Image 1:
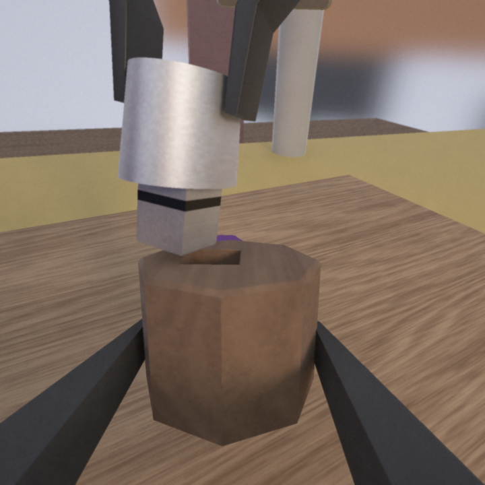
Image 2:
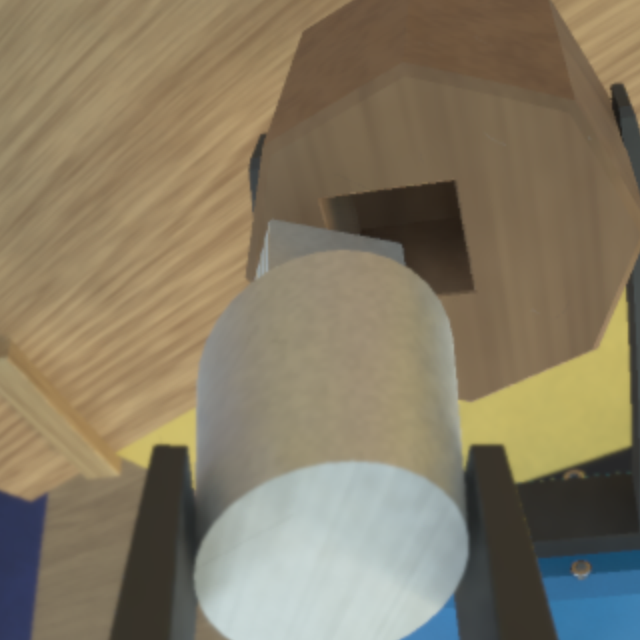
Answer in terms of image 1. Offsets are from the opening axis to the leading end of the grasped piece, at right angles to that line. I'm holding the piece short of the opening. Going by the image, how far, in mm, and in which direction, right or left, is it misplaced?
12.0 mm, left
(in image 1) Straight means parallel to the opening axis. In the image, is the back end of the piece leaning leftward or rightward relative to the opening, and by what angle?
Rightward, 6.3°
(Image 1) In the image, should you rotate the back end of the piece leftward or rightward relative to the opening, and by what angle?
Leftward, 6.3°
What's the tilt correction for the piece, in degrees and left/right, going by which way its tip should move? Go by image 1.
6.3° right
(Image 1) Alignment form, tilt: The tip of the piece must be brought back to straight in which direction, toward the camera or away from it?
The tip must be brought back 4.6° toward the camera.
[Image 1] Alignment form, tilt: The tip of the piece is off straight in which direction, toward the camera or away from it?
The tip is off straight by 4.6° away from the camera.
